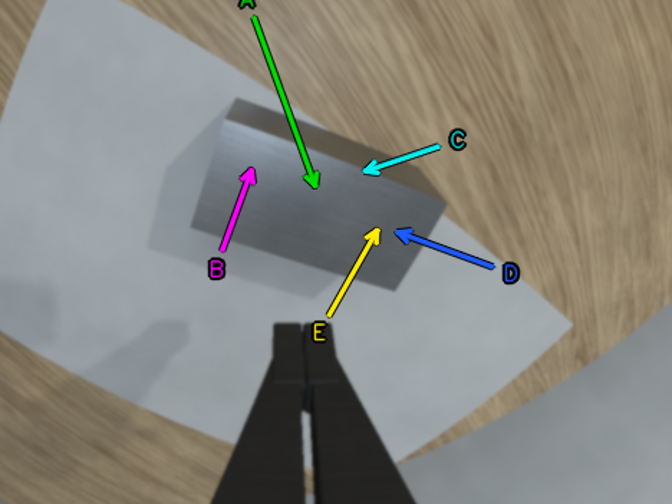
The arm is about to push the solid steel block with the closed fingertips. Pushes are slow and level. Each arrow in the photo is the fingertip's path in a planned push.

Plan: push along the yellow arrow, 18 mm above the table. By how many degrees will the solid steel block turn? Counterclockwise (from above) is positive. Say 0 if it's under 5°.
21
